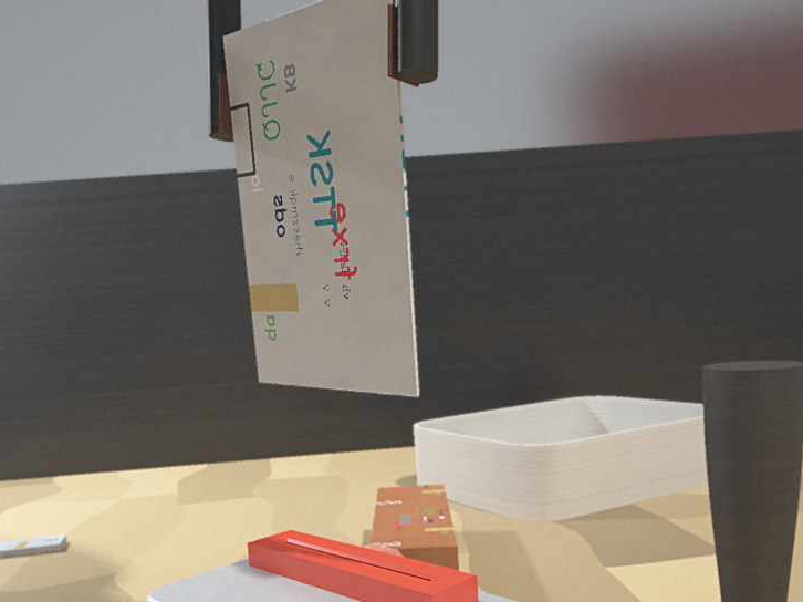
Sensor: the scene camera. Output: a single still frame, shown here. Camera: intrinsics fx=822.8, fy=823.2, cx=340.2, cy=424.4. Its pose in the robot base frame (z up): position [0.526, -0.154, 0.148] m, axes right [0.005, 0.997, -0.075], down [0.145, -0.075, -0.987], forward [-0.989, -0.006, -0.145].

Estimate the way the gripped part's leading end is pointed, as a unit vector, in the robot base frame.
[-0.08, 0.01, -1.00]
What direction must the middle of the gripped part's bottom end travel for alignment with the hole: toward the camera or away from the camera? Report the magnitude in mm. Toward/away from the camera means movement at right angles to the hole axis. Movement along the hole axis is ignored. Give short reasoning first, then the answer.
Leading end at [331, 388], hole at [350, 557]
Gap along the axis ≈ 43.4 mm
Pushed straight in, it lands at [345, 559]
Its miss has a component of 1.3 px toward the camera
Scale that way ≈ 1.21 px/mm
Offset = 1.3 / 1.21 = 1.1 mm
Answer: away, 1.1 mm
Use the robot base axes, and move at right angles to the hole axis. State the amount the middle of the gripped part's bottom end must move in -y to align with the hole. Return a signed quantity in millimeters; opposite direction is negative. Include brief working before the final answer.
Move right ≈ 1.5 mm, along [-0.01, 1.00, 0.00]
Move away from the camera ≈ 1.1 mm, along [-1.00, -0.01, 0.00]
y: 1.5 × 1.0 + 1.1 × -0.01 = 1.5 mm
Answer: -1.5
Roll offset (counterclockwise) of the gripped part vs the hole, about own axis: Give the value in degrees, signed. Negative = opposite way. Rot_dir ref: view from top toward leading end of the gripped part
4
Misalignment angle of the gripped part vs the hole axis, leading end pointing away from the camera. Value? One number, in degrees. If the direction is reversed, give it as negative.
4
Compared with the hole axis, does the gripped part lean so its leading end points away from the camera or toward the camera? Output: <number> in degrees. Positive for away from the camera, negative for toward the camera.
4
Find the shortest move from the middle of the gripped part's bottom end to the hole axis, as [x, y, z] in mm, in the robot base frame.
[-1.1, 1.5, 0.0]
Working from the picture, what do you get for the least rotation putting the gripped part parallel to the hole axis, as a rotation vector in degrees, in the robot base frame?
[0, -4, 0]
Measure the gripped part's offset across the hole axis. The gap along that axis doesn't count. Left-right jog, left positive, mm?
-1.5 mm
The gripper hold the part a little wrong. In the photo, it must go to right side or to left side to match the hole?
Right side
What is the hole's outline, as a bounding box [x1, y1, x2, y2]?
[283, 539, 432, 579]
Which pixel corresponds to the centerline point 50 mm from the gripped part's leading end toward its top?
[314, 176]
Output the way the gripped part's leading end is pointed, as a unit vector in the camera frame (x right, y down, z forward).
[0.08, 0.97, 0.22]
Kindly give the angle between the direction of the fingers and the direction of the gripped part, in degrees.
10 degrees
